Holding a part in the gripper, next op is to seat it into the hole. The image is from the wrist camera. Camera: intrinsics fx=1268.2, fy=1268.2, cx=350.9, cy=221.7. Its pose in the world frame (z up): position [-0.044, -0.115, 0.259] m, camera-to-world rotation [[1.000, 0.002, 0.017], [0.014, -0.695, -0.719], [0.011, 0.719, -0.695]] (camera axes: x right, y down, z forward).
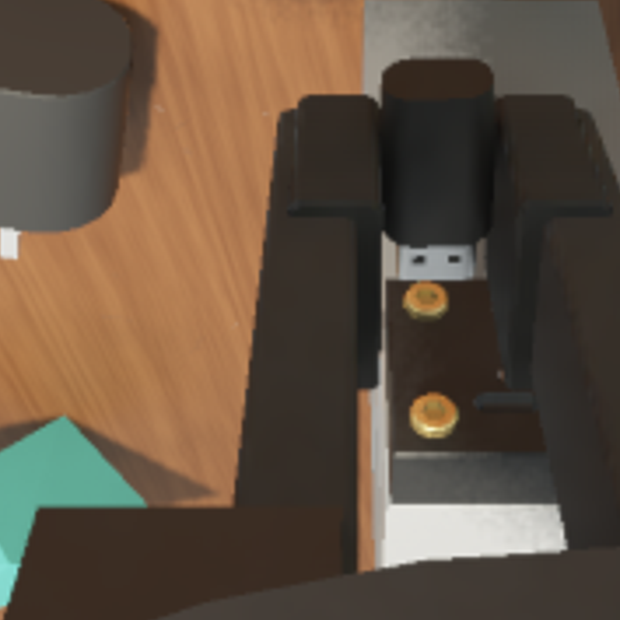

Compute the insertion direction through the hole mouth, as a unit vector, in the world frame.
[0.00, -1.00, 0.00]

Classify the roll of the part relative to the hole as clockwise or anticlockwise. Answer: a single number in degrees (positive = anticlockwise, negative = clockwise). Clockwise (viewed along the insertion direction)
-1

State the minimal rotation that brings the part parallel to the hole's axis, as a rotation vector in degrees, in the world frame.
[2, 0, -3]

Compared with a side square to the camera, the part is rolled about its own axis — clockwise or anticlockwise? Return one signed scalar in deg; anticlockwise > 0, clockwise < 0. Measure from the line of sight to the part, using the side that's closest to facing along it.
3

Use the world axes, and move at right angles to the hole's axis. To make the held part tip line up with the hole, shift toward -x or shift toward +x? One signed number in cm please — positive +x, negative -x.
1.26

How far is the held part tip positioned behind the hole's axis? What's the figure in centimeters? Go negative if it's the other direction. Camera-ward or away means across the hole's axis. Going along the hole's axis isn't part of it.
-1.29

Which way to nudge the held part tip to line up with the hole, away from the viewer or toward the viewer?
Away

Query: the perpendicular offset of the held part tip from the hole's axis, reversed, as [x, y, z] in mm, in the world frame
[12.6, 0.0, -10.8]

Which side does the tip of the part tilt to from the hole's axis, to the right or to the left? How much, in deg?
3° right

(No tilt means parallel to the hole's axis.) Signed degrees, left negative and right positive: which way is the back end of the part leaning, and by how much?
-3°

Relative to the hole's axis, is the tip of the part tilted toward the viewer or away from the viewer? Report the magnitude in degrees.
2° toward

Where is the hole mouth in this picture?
(508, 402)

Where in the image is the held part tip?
(435, 273)

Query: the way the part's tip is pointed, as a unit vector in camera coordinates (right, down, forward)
[0.04, 0.72, 0.69]

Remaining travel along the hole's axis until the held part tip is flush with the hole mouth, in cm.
3.78 cm

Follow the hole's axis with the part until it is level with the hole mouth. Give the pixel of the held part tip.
(417, 472)
